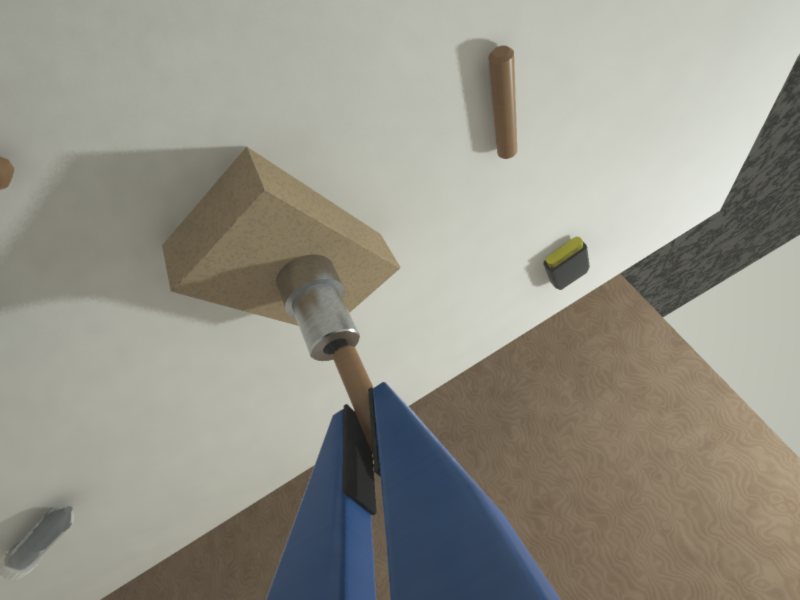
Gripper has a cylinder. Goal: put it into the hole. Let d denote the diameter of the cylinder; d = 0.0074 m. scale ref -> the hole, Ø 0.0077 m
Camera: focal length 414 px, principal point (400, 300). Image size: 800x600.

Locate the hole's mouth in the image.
(335, 346)
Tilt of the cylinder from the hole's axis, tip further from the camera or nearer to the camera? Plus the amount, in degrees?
0 degrees
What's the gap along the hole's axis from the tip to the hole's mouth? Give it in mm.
0 mm
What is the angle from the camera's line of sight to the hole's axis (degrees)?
61 degrees
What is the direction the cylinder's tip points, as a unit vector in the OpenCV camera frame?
[-0.42, -0.74, 0.52]
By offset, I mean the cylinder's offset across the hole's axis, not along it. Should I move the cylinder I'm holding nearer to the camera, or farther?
I should move it nearer.
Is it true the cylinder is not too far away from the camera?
No
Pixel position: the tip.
(343, 350)
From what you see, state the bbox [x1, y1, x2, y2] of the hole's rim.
[323, 338, 348, 354]
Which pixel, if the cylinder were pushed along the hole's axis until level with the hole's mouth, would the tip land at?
(342, 349)
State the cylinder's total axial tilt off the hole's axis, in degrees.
0 degrees
